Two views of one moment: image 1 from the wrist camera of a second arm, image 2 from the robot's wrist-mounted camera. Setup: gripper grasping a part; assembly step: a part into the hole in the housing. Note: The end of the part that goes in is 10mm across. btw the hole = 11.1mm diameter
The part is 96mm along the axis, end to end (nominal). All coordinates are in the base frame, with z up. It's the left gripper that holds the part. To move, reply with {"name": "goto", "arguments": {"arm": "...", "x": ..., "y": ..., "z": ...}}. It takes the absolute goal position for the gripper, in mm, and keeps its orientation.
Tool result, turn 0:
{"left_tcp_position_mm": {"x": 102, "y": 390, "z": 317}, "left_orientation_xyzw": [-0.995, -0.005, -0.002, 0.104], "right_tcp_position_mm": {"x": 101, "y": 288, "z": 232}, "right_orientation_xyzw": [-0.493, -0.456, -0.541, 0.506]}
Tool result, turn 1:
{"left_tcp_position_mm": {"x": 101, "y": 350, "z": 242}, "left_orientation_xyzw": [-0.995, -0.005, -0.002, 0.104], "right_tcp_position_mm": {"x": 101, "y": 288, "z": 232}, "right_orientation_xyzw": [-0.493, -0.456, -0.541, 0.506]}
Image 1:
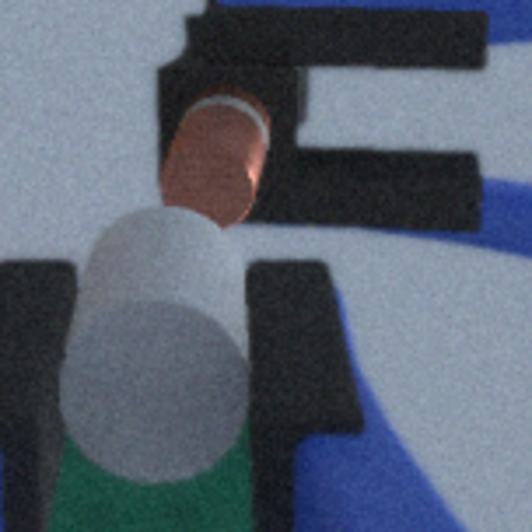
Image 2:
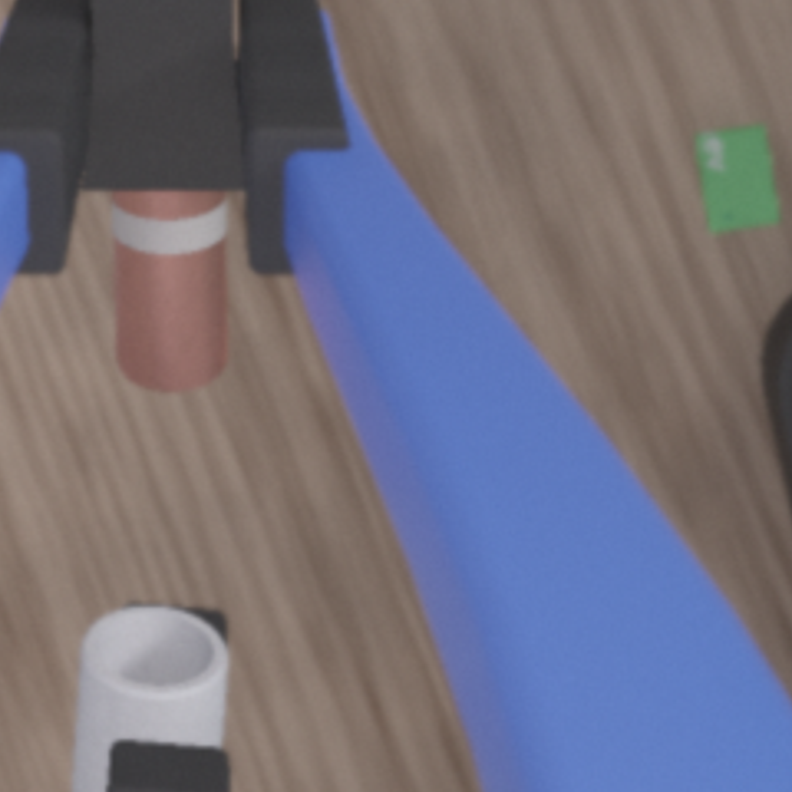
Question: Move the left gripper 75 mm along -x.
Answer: {"name": "goto", "arguments": {"arm": "left", "x": 26, "y": 350, "z": 242}}
